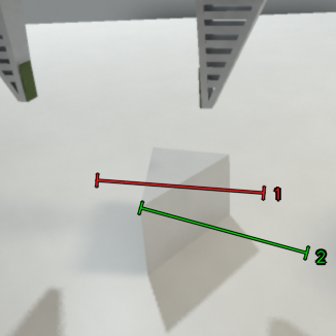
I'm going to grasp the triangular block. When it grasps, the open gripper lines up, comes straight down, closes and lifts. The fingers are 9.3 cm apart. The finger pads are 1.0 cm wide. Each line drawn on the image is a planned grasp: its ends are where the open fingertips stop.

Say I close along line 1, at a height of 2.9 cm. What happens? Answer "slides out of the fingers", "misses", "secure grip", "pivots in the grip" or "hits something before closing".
secure grip
